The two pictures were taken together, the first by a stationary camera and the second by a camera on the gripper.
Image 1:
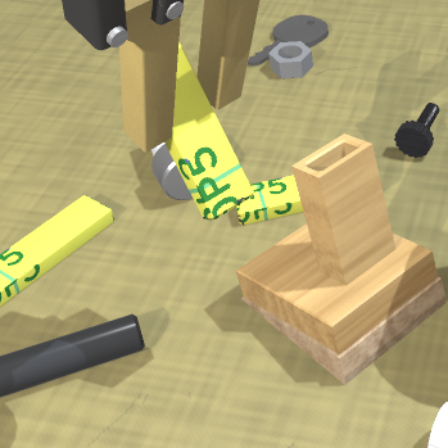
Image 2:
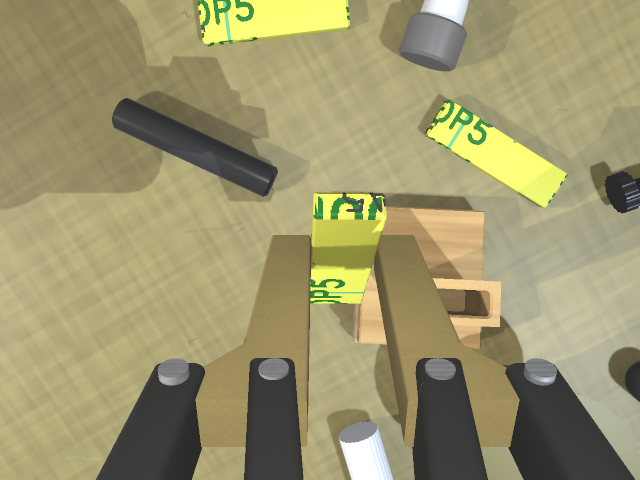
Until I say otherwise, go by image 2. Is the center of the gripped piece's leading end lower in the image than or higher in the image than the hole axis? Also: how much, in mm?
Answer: 2 mm higher

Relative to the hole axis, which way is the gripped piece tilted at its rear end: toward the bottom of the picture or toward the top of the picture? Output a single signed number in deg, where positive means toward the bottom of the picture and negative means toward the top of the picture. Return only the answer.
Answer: -22

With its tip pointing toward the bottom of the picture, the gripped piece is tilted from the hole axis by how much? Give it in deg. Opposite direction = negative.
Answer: 22

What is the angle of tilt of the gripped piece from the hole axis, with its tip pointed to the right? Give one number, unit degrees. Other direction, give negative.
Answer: -1

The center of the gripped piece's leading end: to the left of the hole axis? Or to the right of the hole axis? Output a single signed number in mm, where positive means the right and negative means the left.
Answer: -36
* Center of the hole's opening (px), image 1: (332, 154)
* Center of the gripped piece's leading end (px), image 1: (230, 208)
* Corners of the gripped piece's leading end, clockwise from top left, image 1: (207, 220), (244, 197), (253, 196), (215, 219)
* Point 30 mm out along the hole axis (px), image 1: (310, 64)
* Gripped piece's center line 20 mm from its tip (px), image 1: (198, 143)
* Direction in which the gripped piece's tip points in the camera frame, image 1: [0.42, 0.90, 0.15]
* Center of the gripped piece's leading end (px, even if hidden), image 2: (334, 294)
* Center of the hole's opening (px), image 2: (463, 302)
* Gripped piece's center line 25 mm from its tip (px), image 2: (340, 257)
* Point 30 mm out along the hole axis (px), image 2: (495, 306)
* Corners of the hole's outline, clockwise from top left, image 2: (435, 288), (491, 291), (490, 316), (434, 314)
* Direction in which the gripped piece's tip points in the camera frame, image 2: [-0.03, 0.43, 0.90]
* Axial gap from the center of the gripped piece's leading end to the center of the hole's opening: 2 mm
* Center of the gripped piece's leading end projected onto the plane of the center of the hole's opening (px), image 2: (334, 293)
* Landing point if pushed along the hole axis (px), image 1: (232, 215)
